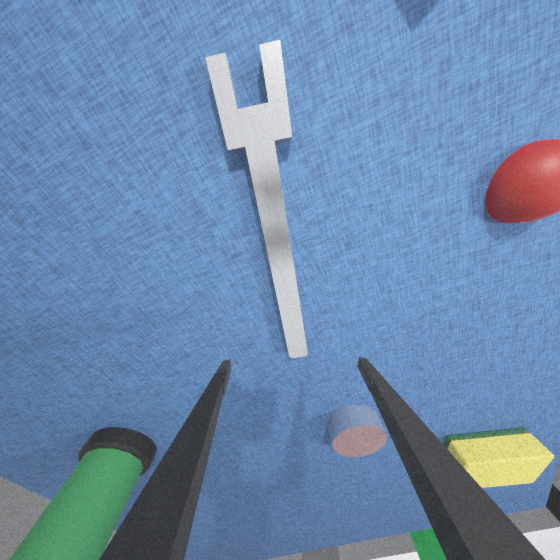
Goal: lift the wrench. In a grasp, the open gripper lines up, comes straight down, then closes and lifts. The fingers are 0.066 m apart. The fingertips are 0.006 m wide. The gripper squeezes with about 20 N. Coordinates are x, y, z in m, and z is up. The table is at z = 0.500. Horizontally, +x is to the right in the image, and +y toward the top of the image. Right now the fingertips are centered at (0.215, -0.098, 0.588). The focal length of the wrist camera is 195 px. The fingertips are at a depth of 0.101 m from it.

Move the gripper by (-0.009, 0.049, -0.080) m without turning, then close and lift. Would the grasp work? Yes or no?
Yes

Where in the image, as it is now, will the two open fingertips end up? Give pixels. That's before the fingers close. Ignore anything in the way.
(234, 235) and (317, 235)

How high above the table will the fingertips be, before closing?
0.008 m

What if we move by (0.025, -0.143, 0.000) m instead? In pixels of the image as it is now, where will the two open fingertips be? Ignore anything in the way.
(280, 492) and (360, 489)

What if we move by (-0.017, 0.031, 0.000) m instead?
(186, 312) and (333, 310)

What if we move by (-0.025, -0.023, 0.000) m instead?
(191, 393) and (308, 391)

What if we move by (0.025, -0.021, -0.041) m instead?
(278, 340) and (365, 339)

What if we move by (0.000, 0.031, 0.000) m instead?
(224, 313) and (368, 311)

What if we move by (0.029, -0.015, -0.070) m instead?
(282, 311) and (357, 310)

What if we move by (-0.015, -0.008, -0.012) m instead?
(211, 358) and (323, 356)
